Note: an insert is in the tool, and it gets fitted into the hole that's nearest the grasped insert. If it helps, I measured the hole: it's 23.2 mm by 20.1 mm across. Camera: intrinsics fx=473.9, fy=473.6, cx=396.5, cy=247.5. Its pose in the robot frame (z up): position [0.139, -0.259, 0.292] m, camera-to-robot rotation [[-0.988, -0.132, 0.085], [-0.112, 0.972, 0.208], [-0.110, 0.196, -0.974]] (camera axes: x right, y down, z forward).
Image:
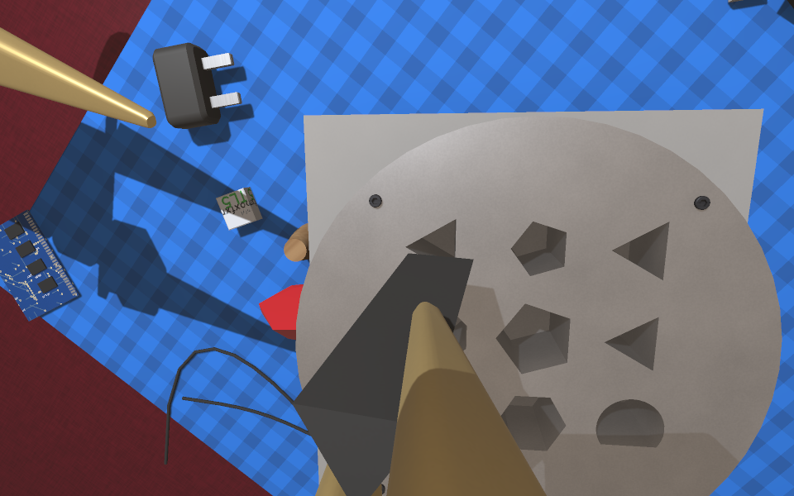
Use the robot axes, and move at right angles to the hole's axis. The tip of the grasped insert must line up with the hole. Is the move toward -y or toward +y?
-y

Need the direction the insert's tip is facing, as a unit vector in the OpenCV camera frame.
[0.23, -0.26, 0.94]

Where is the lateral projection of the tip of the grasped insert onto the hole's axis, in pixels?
[436, 261]

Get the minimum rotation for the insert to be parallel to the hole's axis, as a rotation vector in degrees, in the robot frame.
[5, -7, 0]

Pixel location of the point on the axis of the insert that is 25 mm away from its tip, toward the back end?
[427, 300]

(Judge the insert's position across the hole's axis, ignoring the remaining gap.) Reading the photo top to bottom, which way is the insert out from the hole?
Toward the bottom

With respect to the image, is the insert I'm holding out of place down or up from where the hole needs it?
down

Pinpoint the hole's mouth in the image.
[438, 247]

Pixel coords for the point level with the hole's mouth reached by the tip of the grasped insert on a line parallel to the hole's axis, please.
[440, 258]

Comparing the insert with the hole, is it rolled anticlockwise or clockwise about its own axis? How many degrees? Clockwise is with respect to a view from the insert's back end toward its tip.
33° clockwise

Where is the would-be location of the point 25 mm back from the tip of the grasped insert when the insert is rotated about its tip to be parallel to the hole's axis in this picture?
[437, 295]

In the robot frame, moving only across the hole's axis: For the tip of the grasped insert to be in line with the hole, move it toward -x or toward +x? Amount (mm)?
1.5 mm +x

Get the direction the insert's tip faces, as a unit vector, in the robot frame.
[-0.11, -0.08, -0.99]

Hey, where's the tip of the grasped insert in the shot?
[439, 274]

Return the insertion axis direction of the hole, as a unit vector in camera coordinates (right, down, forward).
[0.11, -0.20, 0.97]

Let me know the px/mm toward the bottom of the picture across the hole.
2.5

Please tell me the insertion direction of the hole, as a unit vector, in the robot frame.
[0.00, 0.00, -1.00]

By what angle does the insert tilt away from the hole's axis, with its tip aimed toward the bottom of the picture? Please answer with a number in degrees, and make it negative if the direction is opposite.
-4

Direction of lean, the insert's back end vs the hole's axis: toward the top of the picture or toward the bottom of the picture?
Down

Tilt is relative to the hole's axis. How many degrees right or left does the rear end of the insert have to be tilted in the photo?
7° right.

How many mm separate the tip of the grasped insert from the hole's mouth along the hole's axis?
Unclear when looking along the axis: probably 16 to 36 mm. A side view would settle it.
